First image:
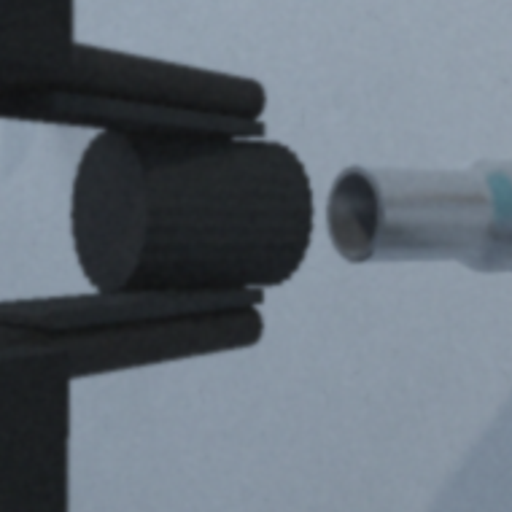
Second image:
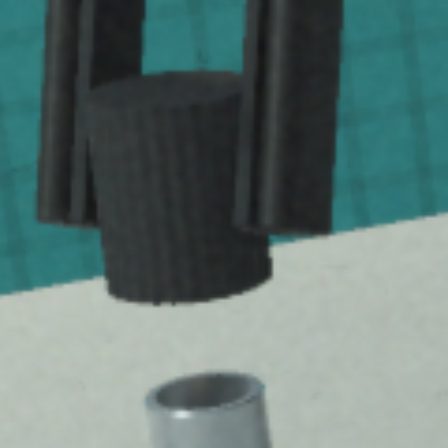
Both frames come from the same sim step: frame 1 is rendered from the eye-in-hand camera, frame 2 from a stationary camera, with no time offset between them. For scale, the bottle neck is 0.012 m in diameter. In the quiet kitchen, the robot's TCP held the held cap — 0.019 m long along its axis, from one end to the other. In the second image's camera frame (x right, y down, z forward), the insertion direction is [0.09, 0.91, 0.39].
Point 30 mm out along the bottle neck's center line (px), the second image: [163, 99]
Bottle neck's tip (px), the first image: [353, 213]
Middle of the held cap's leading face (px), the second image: [190, 282]
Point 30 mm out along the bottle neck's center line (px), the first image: [107, 210]
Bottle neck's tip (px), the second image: [203, 391]
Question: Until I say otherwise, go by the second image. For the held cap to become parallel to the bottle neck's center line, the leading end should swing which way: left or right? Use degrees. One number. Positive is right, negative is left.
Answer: +1
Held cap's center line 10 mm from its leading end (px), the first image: [190, 212]
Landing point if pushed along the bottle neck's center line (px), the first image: [353, 214]
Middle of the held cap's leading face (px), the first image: [270, 213]
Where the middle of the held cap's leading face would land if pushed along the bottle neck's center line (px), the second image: [205, 391]
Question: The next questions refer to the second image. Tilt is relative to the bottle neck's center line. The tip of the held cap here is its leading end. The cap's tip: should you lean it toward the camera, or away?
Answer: away
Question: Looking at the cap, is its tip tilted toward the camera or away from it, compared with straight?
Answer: toward
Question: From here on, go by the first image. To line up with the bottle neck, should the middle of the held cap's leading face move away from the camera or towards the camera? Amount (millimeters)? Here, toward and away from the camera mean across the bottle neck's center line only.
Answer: 0.1 mm away
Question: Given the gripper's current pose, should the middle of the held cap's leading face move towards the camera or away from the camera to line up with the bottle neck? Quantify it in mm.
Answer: 0.1 mm away
